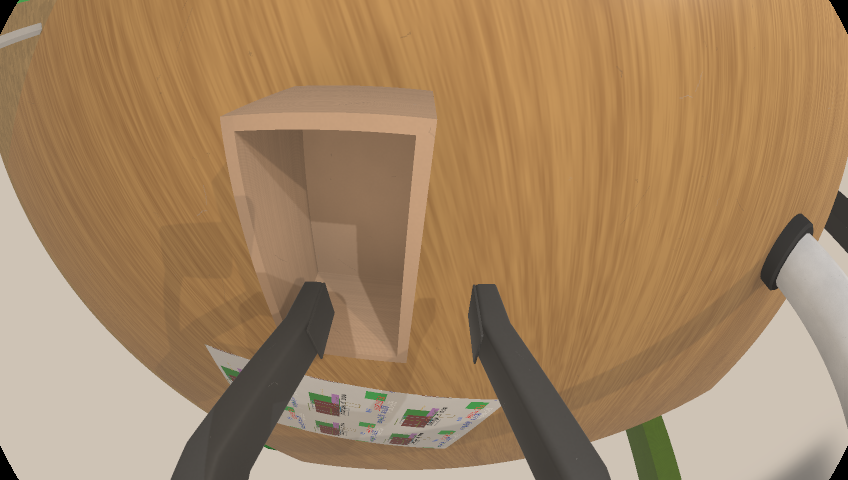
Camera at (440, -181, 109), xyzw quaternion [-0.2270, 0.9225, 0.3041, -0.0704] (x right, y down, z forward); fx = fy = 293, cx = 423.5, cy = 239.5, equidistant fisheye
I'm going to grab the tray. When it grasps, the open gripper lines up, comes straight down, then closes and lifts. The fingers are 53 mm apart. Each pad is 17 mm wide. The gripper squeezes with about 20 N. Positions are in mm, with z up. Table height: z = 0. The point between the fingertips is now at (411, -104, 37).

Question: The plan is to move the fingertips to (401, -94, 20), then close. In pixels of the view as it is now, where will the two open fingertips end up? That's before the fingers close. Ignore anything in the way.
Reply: (353, 291) and (471, 293)

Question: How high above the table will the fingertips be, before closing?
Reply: 20 mm

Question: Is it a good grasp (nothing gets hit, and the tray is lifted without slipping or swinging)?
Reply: No.

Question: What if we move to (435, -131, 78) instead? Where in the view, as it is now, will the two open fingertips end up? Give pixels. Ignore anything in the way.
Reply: (221, 324) and (467, 341)

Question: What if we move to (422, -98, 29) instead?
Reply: (305, 283) and (436, 286)

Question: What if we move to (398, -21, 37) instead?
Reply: (319, 383) and (407, 389)

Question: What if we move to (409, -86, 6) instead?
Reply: (338, 275) and (445, 277)
